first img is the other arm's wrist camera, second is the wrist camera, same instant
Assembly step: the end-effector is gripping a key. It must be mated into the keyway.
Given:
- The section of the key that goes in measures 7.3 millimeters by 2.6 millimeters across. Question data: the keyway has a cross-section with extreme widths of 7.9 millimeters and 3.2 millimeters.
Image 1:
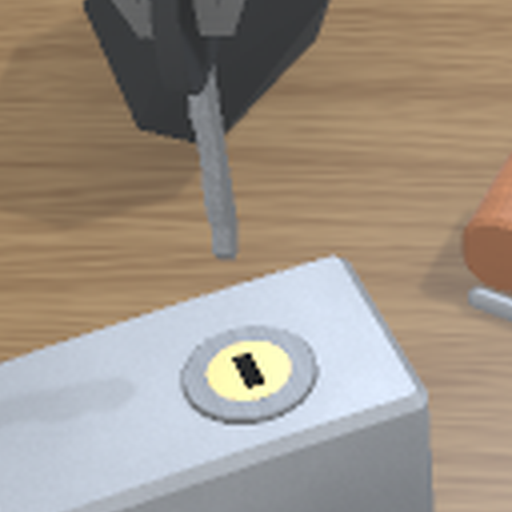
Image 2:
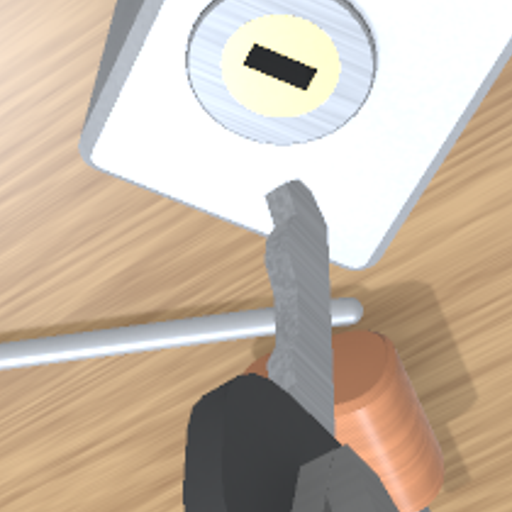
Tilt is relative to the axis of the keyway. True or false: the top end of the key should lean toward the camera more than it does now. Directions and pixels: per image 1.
True
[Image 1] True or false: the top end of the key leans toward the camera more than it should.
False
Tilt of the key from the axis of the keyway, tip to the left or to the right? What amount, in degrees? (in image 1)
1 degree right
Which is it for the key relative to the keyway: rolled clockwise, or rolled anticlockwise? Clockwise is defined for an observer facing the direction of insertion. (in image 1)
Clockwise
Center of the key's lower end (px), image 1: [227, 255]
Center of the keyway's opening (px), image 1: [248, 370]
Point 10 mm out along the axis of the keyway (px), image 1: [241, 325]
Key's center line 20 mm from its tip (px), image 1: [210, 148]
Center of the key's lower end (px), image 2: [295, 192]
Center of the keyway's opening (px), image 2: [280, 67]
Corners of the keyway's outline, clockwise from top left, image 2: [254, 42], [318, 69], [306, 91], [242, 64]
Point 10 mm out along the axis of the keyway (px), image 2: [276, 115]
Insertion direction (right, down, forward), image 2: [0.08, -0.57, 0.82]
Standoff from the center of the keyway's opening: 0.0223 m
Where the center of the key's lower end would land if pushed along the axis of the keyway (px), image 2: [302, 77]
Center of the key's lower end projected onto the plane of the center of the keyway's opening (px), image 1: [244, 359]
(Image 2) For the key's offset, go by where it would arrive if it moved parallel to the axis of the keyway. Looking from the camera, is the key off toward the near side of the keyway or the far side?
Far side
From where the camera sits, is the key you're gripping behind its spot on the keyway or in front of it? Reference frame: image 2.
Behind
